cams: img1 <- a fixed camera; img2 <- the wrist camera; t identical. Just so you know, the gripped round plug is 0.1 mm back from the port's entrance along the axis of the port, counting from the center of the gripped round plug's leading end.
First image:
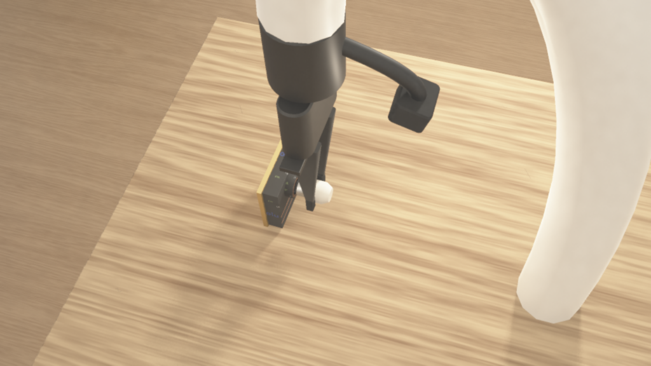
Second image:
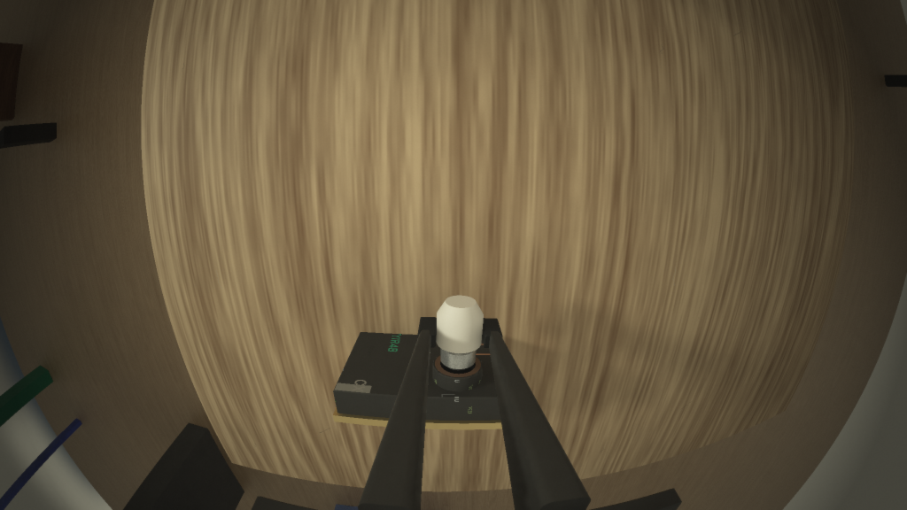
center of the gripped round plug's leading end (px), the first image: (296, 185)
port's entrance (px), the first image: (296, 185)
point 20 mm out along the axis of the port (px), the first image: (315, 190)
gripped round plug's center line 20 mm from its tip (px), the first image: (315, 190)
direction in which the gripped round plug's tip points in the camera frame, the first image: [-0.95, -0.26, 0.19]
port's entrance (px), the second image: (457, 363)
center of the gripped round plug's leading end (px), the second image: (457, 363)
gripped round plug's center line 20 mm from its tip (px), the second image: (459, 331)
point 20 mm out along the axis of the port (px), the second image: (459, 331)
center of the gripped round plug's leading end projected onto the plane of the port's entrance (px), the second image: (457, 363)
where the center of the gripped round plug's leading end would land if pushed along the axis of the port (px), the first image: (296, 185)

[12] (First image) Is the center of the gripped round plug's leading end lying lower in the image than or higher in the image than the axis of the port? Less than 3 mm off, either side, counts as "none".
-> none
